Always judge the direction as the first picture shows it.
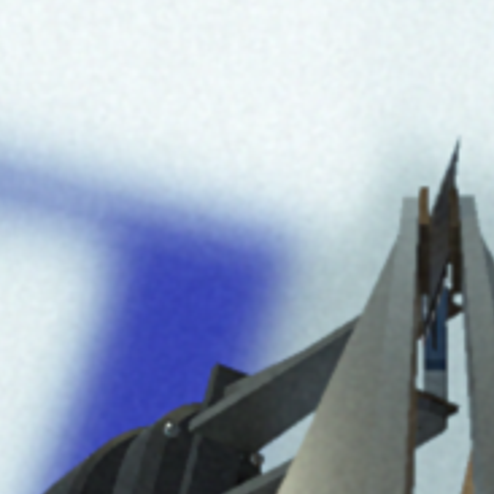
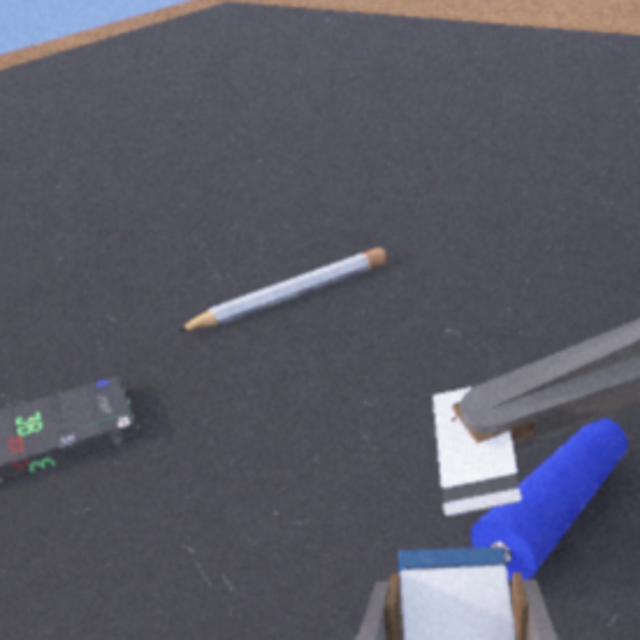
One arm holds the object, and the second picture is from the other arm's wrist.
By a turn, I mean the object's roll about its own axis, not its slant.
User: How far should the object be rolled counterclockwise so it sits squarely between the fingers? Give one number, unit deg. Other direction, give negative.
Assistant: 16
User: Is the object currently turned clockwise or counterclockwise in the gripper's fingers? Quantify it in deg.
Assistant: clockwise, 16°
